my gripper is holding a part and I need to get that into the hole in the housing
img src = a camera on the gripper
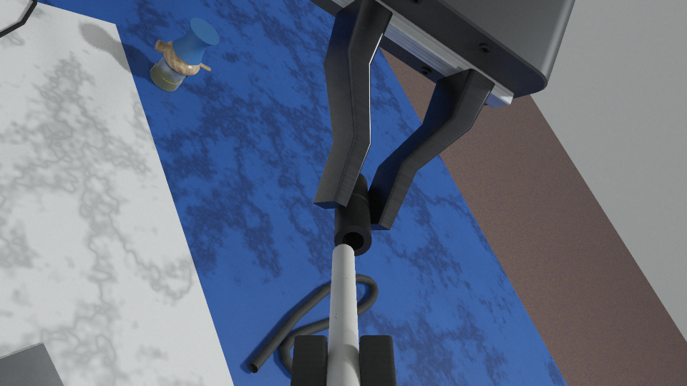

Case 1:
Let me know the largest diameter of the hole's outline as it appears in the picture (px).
22 px
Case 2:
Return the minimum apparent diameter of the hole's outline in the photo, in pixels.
18 px
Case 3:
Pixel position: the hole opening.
(353, 241)
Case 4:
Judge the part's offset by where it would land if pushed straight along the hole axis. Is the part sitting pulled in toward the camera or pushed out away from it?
Pushed out away from the camera, 1 mm.
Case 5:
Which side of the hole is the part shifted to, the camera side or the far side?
The far side, 1 mm.
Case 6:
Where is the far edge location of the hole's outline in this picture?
(353, 250)
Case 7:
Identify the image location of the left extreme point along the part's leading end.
(332, 254)
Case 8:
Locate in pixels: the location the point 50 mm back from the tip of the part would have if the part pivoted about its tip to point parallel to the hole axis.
(344, 366)
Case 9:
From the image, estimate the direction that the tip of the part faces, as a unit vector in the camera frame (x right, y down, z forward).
[0.00, -0.25, 0.97]
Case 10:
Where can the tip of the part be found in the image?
(343, 254)
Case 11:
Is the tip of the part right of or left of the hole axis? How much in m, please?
Left, 0.003 m
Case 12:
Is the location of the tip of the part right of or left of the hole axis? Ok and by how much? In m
Left, 0.003 m
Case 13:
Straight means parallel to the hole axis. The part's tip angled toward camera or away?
away
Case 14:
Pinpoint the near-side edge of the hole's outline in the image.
(352, 232)
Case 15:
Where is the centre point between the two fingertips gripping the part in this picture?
(343, 359)
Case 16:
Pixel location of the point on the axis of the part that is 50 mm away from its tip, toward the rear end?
(343, 323)
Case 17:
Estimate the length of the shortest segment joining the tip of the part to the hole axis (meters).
0.003 m
